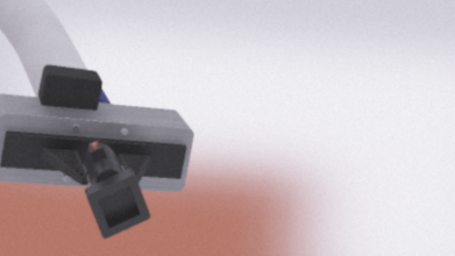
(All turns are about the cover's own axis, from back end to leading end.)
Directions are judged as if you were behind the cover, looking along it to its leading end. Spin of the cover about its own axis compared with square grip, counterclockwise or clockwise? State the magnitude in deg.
Clockwise, 30.0 degrees
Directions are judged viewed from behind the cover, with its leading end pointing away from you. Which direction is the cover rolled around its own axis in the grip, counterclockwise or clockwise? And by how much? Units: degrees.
Clockwise, 30.0 degrees
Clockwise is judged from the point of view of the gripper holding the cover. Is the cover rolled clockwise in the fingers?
Yes
